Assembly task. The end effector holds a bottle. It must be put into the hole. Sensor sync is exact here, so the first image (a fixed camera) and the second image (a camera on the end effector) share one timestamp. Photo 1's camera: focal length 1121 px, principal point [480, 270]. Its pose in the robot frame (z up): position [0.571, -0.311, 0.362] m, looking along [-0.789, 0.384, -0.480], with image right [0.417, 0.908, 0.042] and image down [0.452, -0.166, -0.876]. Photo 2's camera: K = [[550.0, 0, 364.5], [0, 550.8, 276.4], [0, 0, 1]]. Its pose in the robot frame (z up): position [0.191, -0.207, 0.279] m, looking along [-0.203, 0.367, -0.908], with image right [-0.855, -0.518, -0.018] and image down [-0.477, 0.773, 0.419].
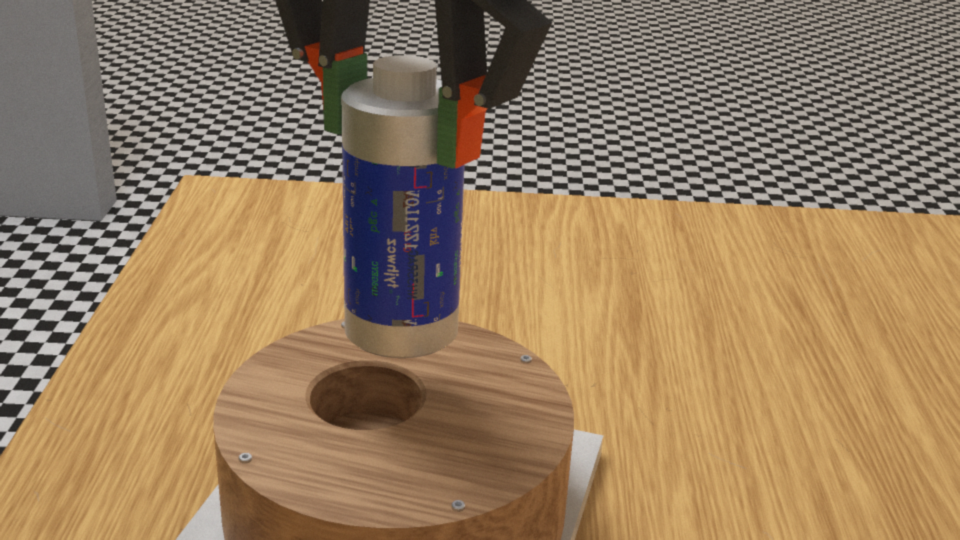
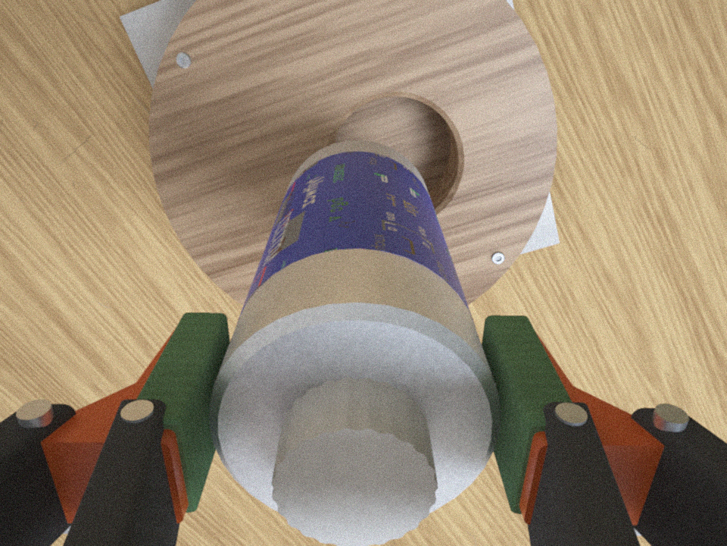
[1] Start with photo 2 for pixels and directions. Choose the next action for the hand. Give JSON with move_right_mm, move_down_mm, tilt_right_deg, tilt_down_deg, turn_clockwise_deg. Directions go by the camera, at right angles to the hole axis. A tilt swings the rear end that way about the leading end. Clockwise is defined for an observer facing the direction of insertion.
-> {"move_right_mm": 14.1, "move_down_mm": -8.5, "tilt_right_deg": -2, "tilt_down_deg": -2, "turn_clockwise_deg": 0}

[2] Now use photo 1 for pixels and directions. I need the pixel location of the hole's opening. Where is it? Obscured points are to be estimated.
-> [366, 393]

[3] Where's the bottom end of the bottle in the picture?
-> [401, 331]

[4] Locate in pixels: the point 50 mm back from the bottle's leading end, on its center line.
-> [402, 231]

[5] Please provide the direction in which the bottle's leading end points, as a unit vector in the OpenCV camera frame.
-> [-0.04, 0.90, 0.44]

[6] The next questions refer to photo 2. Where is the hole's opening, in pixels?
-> [394, 164]

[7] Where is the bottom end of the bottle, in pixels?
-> [357, 211]

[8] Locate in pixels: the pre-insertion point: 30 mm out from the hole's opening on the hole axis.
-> [397, 184]

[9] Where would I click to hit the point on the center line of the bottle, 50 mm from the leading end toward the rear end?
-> [356, 274]

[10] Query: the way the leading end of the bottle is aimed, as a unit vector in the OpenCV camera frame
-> [-0.01, -0.45, 0.89]

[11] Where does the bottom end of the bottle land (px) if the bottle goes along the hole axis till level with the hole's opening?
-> [360, 184]

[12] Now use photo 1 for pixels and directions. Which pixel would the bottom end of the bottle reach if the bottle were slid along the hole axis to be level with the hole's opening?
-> [400, 395]

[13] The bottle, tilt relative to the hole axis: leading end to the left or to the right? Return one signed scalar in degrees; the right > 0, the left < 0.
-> -0.2
